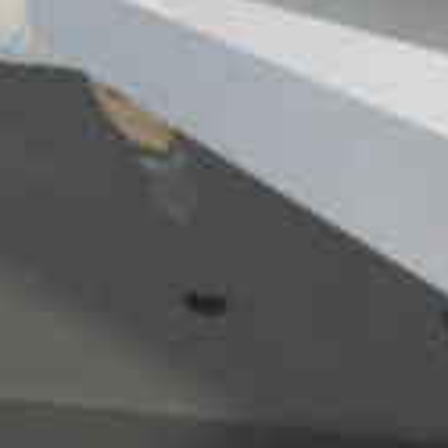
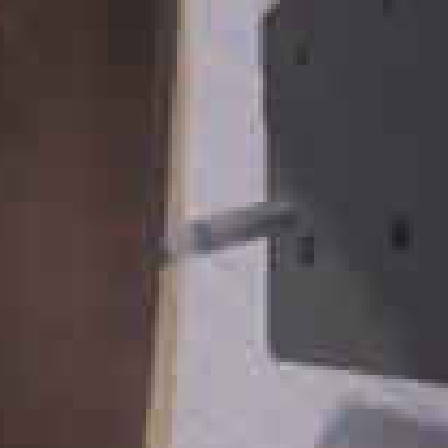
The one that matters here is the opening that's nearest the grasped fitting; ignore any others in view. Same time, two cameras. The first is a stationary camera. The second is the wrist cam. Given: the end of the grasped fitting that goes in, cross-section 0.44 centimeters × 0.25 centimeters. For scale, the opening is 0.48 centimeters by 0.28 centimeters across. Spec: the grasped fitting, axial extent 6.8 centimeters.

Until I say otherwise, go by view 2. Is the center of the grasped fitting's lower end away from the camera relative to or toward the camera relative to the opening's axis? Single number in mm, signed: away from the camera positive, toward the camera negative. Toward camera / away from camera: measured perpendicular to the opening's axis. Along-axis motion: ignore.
+4

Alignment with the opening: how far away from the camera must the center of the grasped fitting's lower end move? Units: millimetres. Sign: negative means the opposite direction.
-4

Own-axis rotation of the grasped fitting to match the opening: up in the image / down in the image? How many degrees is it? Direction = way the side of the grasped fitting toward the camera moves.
21.8 degrees up

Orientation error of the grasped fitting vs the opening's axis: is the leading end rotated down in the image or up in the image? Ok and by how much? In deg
15.2 degrees up

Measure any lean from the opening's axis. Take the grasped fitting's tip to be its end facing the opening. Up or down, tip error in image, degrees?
Up 15.2°

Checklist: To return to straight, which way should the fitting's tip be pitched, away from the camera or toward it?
The tip should be pitched 8.5° away from the camera.

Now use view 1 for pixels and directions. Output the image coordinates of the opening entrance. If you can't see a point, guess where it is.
(205, 304)

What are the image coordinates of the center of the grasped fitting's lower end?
(177, 208)

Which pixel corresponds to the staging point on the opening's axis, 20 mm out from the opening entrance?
(209, 165)

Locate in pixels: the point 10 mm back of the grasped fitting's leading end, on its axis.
(160, 155)

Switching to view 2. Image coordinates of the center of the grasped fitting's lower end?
(291, 213)

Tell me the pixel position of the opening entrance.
(398, 236)

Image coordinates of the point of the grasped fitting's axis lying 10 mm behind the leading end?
(203, 237)

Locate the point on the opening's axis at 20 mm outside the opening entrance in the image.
(221, 235)

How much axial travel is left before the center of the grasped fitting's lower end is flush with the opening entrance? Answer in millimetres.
11 mm

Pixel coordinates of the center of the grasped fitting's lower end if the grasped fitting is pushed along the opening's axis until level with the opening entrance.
(385, 214)

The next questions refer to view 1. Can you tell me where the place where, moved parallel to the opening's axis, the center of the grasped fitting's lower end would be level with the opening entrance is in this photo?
(176, 283)

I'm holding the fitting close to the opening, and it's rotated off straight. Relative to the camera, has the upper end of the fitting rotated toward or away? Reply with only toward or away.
toward

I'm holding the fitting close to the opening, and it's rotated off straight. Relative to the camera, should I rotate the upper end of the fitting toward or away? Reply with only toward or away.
away
